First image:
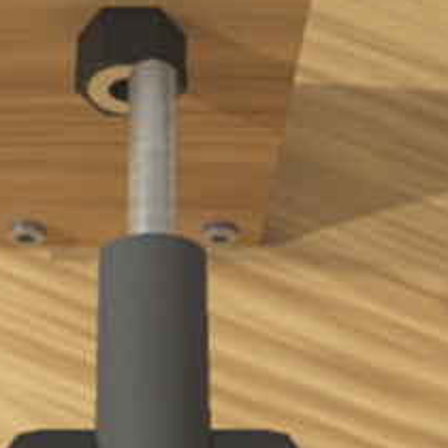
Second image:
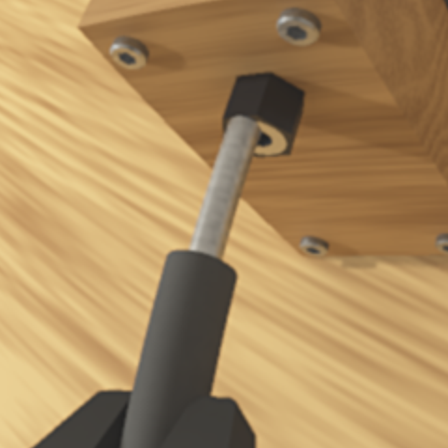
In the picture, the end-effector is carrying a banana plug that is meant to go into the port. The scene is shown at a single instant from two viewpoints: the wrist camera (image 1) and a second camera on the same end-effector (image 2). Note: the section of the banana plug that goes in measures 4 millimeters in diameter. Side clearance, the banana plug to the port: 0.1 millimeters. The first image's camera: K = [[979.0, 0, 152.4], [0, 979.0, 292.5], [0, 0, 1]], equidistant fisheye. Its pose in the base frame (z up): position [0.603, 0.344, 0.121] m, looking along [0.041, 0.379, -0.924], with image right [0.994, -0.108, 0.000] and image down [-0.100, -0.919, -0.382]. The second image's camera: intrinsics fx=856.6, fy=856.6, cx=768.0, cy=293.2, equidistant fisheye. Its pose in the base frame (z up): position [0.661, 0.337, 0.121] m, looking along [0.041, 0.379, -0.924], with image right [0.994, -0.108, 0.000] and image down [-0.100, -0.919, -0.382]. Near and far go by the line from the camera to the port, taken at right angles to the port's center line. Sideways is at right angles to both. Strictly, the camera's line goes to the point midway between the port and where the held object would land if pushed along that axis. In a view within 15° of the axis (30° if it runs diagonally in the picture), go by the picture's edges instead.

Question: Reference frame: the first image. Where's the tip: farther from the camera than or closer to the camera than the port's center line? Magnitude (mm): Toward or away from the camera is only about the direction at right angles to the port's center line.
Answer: 5 mm closer
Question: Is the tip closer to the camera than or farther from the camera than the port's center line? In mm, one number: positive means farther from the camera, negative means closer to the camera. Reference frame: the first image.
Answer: -5
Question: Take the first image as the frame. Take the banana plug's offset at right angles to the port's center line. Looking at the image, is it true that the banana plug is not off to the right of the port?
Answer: No
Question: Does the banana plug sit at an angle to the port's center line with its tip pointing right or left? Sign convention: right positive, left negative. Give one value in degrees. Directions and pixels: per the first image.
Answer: 0
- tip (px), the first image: (152, 69)
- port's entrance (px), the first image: (130, 89)
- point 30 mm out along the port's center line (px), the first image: (126, 411)
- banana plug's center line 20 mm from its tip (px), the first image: (152, 281)
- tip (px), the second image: (246, 122)
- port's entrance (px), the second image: (256, 137)
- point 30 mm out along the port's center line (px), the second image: (195, 381)
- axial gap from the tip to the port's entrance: 1 mm
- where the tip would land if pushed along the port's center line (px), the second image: (249, 112)
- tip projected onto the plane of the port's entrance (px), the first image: (152, 57)
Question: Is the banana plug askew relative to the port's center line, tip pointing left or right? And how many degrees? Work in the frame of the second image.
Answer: 1 deg right
